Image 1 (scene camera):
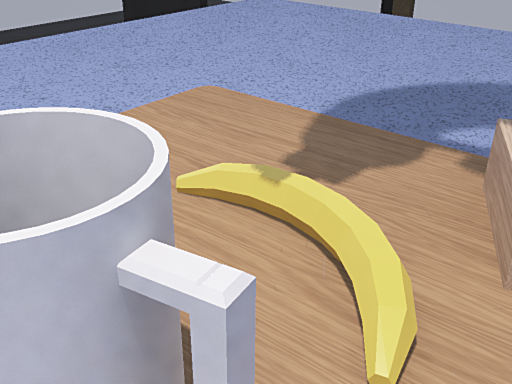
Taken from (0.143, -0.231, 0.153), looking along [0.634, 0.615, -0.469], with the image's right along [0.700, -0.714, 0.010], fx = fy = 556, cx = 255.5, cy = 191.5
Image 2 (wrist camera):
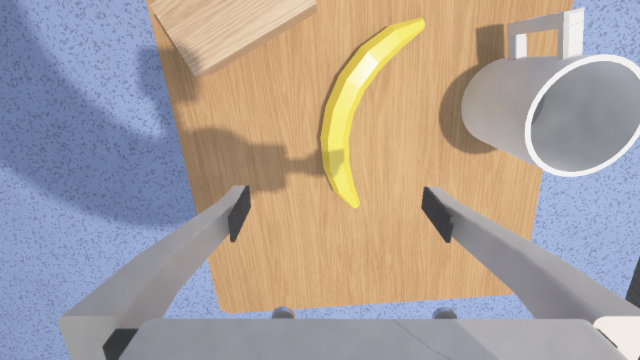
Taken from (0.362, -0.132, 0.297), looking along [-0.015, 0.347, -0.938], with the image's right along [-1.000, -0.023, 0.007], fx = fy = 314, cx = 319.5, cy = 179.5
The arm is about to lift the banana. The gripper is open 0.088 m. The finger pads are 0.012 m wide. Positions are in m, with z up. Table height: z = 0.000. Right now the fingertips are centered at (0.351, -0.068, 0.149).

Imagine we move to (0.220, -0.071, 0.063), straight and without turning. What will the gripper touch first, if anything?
The mug

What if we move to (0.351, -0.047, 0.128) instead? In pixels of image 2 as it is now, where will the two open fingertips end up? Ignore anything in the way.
(259, 214) and (406, 215)

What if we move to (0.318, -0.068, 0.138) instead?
(314, 189) and (475, 190)
